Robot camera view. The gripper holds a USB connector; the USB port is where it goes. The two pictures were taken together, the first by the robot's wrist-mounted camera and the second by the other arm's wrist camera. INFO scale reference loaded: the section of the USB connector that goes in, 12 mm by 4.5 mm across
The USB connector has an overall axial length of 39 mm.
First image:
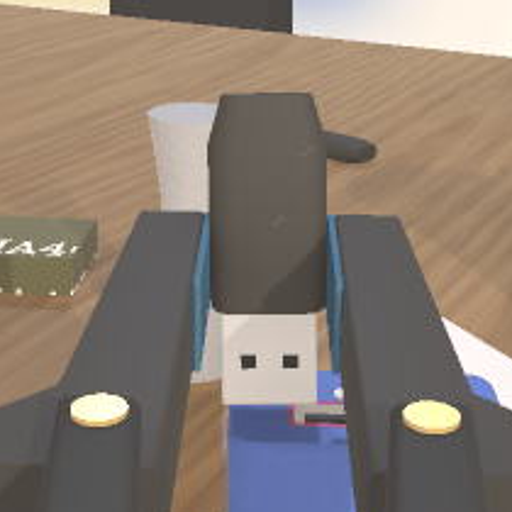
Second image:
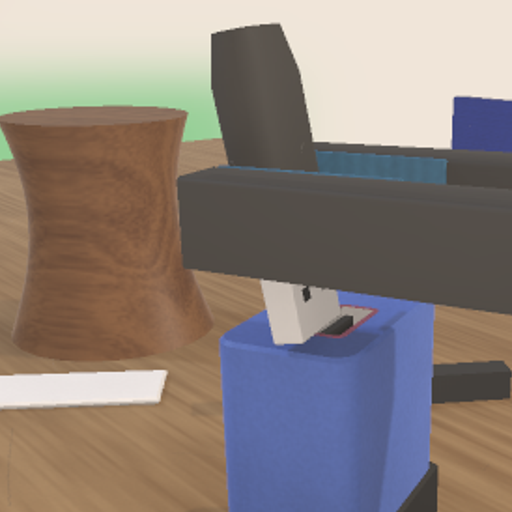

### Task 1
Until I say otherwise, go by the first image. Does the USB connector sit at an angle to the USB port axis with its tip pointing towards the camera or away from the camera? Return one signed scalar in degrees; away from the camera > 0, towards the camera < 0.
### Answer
-10
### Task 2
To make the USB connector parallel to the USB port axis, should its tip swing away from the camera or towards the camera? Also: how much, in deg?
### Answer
away, 10°
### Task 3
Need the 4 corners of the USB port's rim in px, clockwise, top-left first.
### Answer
x=293, y=404, x=390, y=406, x=394, y=425, x=294, y=423
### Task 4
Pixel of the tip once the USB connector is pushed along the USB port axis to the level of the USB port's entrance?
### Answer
x=269, y=411
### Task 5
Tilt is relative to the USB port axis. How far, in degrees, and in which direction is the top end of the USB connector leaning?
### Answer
2° to the left
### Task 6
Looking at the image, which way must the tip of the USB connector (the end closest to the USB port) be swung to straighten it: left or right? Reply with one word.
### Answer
left
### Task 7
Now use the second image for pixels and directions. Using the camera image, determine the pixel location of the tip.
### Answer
x=308, y=329
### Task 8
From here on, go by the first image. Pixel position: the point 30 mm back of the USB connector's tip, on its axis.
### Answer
x=267, y=166
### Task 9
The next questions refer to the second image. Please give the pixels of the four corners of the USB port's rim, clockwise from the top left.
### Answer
x=306, y=331, x=343, y=306, x=374, y=310, x=339, y=336
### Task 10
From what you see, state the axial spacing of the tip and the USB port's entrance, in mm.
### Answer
1.6 mm
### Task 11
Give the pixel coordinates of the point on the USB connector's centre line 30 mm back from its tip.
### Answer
x=261, y=103
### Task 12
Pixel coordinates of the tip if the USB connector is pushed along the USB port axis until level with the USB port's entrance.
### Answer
x=309, y=340
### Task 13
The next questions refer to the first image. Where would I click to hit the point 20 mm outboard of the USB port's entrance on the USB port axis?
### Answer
x=350, y=269
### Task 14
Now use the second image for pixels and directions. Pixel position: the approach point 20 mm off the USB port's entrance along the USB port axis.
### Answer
x=340, y=181
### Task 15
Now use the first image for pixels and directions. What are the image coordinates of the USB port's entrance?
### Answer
x=343, y=414
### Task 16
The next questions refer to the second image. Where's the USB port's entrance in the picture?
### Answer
x=341, y=320
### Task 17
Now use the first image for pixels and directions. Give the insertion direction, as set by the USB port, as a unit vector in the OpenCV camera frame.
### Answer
[-0.02, 0.94, 0.34]
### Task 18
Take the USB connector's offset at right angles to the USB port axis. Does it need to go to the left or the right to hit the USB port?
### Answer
right
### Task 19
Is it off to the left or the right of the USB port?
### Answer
left
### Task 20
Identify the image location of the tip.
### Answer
x=270, y=400
